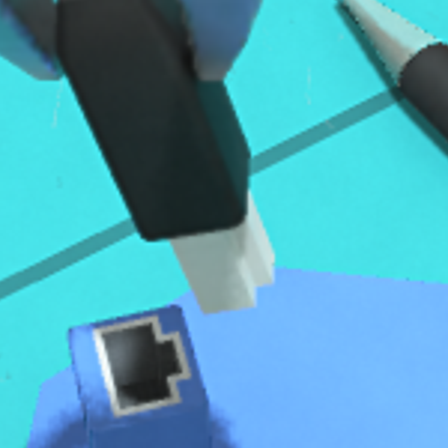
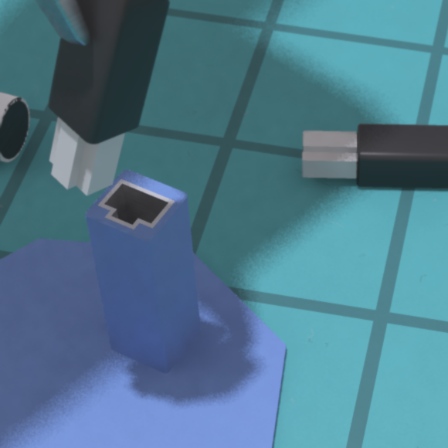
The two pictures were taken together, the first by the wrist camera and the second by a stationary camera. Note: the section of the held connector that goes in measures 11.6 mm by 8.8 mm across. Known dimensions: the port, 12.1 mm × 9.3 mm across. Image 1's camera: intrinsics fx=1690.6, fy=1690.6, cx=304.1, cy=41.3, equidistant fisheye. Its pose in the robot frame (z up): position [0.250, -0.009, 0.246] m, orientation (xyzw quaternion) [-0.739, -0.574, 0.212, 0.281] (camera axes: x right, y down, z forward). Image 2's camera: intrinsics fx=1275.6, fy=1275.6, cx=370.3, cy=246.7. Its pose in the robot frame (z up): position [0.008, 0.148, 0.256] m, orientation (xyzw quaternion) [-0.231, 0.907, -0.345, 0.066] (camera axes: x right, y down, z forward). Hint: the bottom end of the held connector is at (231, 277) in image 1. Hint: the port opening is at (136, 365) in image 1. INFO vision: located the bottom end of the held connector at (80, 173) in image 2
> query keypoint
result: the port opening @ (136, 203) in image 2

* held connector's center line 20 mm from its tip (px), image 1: (184, 166)
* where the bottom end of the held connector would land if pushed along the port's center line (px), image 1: (235, 358)
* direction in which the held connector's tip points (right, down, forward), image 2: [-0.31, 0.69, 0.65]
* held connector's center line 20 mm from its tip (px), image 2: (97, 96)
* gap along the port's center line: 19.9 mm
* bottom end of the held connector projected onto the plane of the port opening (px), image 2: (93, 239)

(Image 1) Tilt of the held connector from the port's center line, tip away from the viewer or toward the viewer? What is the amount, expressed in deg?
toward, 10°

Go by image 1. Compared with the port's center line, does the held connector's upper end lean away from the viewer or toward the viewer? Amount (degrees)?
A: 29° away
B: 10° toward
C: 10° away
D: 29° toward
C
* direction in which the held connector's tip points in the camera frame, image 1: [0.24, 0.74, 0.63]
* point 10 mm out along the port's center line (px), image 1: (130, 326)

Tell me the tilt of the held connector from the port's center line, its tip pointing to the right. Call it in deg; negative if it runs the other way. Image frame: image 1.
14

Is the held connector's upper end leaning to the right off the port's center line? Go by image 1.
no
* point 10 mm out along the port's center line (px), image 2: (131, 171)

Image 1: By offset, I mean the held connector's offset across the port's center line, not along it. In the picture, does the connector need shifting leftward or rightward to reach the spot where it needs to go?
It needs shifting leftward.

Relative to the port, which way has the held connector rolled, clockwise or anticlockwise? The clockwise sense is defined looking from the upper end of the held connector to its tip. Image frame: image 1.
clockwise

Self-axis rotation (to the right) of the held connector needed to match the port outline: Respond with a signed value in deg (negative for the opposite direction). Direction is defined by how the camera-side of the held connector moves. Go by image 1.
16
